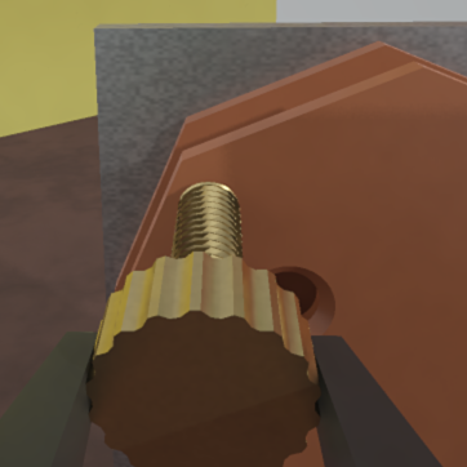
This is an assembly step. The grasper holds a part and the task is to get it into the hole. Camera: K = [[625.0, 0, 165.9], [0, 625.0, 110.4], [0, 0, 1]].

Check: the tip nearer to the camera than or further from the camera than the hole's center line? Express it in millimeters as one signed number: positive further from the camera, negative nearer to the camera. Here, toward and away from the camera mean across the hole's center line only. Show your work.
Tip at (208, 207), hole at (288, 307)
Gap along the axis ≈ 0.6 mm
Pushed straight in, it lands at (208, 205)
Its miss has a component of 110.7 px nearer to the camera
Scale that way ≈ 7.01 px/mm
Offset = 110.7 / 7.01 = 15.8 mm
=> -15.8
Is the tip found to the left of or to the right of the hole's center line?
left
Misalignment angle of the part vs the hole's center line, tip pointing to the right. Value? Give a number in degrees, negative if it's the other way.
2
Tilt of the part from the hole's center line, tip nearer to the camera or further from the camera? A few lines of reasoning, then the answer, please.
If it were straight, the part would be seen about 24° from end-on
It's seen about 32° from end-on
Its back end leans 32 - 24 = 8° further from the camera, so its tip points nearer to the camera
=> nearer
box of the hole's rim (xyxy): [256, 278, 321, 335]
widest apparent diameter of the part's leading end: 61 px
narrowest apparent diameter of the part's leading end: 52 px
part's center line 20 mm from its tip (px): (204, 317)
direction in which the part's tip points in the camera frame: [0.08, -0.39, 0.92]
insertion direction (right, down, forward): [0.06, -0.26, 0.96]
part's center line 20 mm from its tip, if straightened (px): (209, 294)
